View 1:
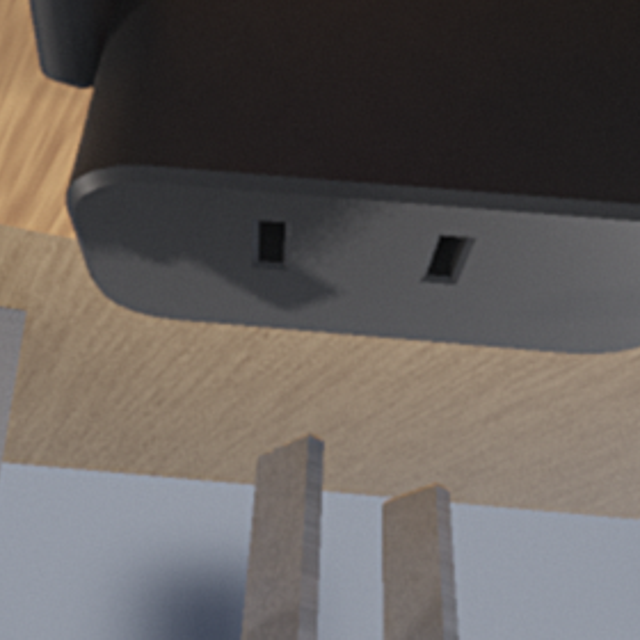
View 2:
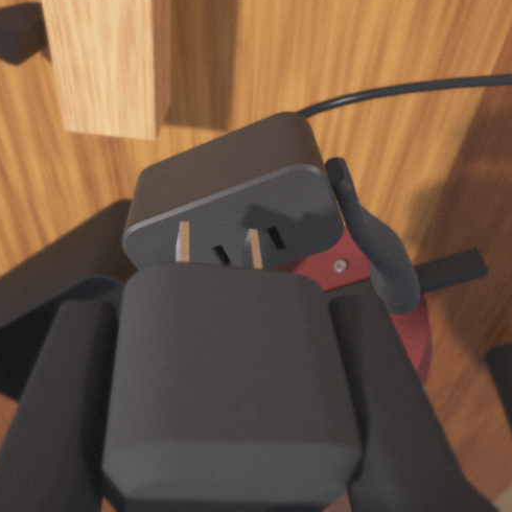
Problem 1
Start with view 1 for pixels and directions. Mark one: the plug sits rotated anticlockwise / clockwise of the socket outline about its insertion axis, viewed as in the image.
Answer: clockwise

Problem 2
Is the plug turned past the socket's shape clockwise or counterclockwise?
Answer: clockwise

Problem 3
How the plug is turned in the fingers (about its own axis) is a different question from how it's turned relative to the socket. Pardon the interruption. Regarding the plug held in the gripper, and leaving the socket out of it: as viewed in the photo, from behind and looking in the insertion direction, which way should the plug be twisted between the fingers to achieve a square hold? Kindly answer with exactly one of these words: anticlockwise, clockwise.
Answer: anticlockwise

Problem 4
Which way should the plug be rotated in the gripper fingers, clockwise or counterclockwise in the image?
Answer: Counterclockwise

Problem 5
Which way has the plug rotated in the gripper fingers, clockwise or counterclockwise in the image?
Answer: Clockwise

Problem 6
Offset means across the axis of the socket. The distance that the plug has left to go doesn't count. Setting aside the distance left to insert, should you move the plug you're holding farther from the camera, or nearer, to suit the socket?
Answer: Nearer

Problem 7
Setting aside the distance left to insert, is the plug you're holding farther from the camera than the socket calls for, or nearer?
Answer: Farther

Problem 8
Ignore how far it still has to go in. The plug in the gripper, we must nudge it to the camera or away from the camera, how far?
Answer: To the camera, 14.7 mm.

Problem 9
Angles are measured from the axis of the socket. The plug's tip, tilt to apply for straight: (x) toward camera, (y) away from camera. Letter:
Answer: x
